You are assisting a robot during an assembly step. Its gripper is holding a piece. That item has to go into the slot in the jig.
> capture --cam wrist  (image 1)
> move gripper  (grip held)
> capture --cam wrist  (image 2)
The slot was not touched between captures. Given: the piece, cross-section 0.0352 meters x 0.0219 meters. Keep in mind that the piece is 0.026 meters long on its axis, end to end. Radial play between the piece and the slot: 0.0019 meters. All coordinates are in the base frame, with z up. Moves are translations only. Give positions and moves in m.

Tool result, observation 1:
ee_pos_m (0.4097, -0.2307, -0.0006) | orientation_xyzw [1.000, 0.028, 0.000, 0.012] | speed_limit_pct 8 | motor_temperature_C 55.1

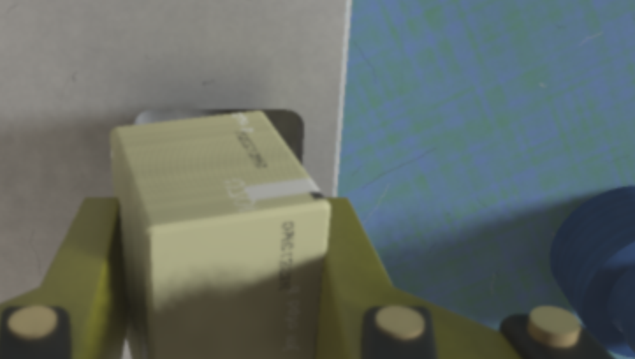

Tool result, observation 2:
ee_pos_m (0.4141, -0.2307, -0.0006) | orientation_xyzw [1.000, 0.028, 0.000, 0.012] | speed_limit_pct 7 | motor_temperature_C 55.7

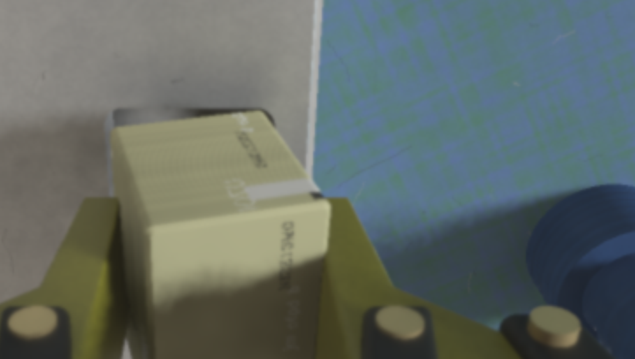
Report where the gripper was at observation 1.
(0.4097, -0.2307, -0.0006)
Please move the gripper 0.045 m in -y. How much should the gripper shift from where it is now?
(0.0000, -0.0450, 0.0000)
